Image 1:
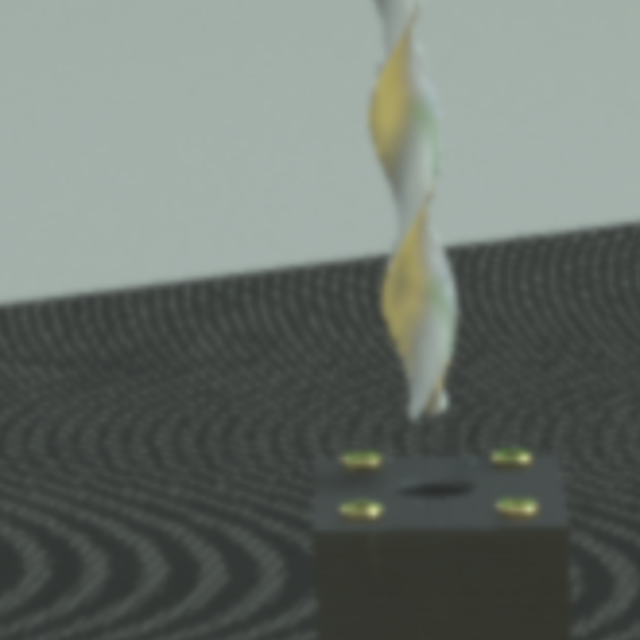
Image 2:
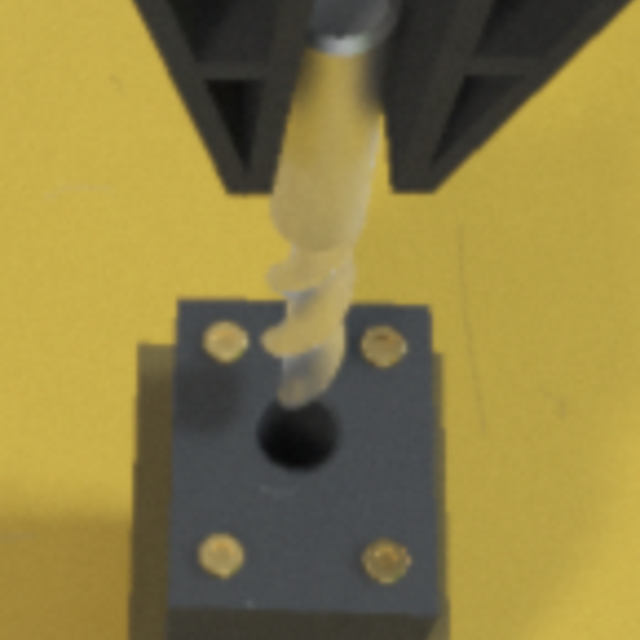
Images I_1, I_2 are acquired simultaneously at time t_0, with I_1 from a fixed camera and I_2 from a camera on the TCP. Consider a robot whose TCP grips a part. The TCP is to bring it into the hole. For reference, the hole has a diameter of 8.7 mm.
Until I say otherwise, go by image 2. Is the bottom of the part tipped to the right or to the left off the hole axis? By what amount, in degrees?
right, 1°
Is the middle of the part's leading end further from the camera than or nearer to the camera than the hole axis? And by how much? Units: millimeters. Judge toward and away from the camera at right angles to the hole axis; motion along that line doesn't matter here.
further, 3 mm
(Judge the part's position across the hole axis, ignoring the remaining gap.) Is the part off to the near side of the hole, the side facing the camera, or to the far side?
far
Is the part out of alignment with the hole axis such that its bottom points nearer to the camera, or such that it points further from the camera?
further
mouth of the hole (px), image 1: [433, 487]
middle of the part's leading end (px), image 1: [427, 408]
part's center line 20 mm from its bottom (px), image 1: [414, 237]
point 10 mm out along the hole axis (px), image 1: [429, 400]
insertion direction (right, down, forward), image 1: [-0.02, 0.93, 0.36]
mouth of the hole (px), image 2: [297, 431]
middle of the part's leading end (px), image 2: [299, 374]
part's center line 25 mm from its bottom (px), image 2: [307, 303]
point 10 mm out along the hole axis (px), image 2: [303, 398]
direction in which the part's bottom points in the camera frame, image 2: [0.07, 0.32, 0.94]
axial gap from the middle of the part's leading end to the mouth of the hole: 8 mm
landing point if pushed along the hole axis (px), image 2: [294, 401]
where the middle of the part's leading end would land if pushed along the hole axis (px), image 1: [430, 480]
